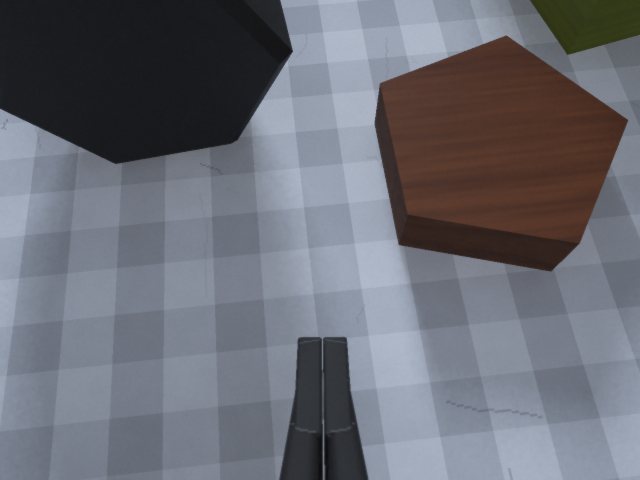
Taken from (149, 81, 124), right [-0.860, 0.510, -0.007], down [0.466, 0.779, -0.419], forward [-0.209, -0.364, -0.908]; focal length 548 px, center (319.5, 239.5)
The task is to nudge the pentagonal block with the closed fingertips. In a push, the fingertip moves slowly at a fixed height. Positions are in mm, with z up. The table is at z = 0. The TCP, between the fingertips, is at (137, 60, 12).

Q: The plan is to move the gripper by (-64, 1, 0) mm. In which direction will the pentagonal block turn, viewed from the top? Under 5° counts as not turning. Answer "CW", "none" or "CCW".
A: CCW
